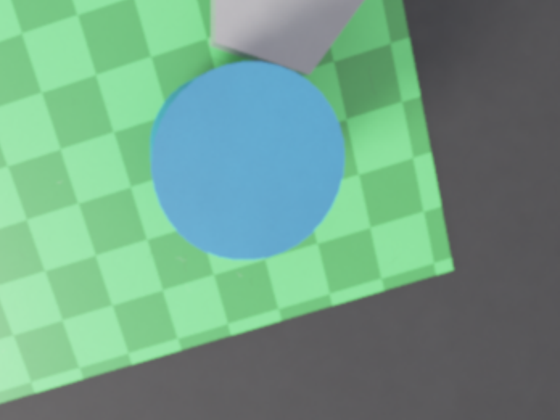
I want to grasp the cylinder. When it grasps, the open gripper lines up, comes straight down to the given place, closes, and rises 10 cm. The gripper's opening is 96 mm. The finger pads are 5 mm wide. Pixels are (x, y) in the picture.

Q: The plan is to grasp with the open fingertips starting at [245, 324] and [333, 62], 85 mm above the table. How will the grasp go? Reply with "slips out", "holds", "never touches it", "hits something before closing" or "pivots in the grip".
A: slips out
